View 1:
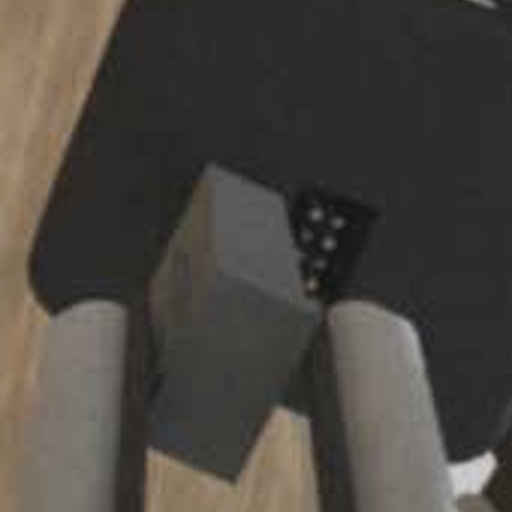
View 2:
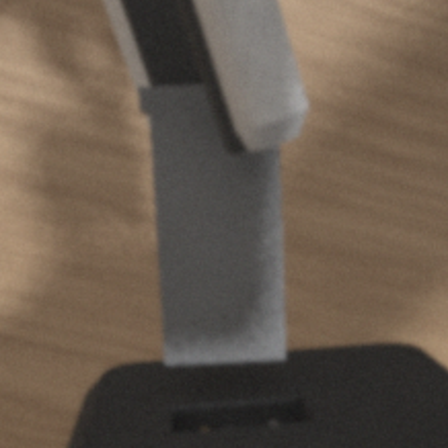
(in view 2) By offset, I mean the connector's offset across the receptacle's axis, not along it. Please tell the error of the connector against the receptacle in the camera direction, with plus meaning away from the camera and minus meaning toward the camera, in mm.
+8.8 mm

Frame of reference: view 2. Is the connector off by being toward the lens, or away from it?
Away from the lens, 8.8 mm.

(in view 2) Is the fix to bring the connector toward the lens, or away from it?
Toward the lens, 8.8 mm.

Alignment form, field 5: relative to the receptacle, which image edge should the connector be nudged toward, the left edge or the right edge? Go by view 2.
Right edge

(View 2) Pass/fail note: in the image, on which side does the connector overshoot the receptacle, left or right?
Left

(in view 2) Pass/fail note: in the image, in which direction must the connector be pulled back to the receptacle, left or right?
Right
